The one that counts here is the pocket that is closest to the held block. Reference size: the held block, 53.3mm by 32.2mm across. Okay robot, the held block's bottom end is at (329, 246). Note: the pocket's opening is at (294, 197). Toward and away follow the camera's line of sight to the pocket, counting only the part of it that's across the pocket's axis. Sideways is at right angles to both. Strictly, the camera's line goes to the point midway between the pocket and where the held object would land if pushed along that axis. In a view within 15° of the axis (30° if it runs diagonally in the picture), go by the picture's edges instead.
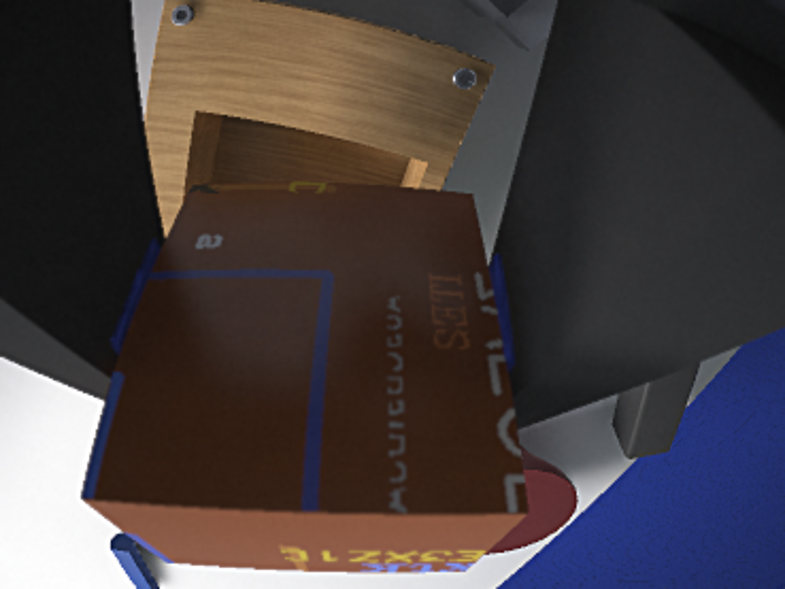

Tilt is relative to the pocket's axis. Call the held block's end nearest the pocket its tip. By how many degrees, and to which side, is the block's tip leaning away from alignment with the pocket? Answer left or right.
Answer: 3 degrees, left
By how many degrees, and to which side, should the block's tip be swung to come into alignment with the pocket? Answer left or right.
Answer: 3 degrees, right
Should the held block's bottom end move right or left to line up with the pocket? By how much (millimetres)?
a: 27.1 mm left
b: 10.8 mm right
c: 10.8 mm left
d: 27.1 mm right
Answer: c
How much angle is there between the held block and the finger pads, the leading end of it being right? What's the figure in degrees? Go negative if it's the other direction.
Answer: -2
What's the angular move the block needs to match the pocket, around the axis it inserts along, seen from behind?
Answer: 13 degrees clockwise
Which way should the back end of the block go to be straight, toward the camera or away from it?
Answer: Toward the camera, by 13°.
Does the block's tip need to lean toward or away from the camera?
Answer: It needs to lean away from the camera.
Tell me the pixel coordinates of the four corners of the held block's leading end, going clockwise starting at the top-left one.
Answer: (192, 184), (472, 193), (443, 305), (218, 298)
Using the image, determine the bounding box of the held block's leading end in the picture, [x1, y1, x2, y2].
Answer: [192, 184, 472, 305]
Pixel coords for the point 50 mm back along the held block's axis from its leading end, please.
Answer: (308, 471)
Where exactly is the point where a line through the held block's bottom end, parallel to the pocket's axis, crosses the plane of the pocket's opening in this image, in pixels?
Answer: (336, 209)
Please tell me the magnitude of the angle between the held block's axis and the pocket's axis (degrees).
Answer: 13 degrees
